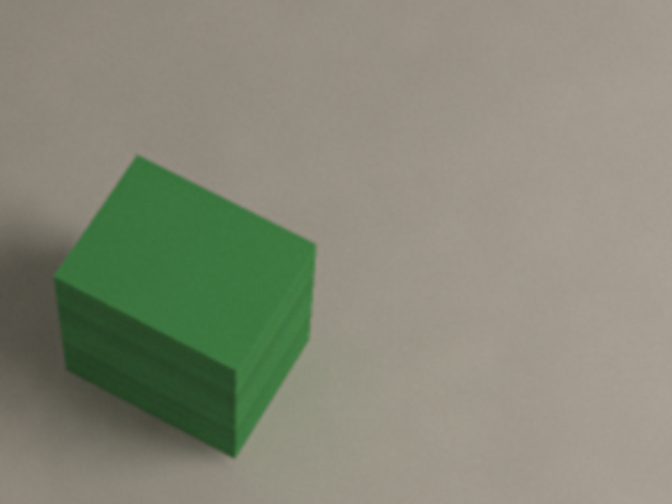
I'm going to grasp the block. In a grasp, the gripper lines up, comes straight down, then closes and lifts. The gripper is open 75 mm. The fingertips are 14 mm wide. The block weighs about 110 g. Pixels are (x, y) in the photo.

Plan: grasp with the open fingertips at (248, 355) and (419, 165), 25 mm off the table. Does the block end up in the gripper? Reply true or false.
false
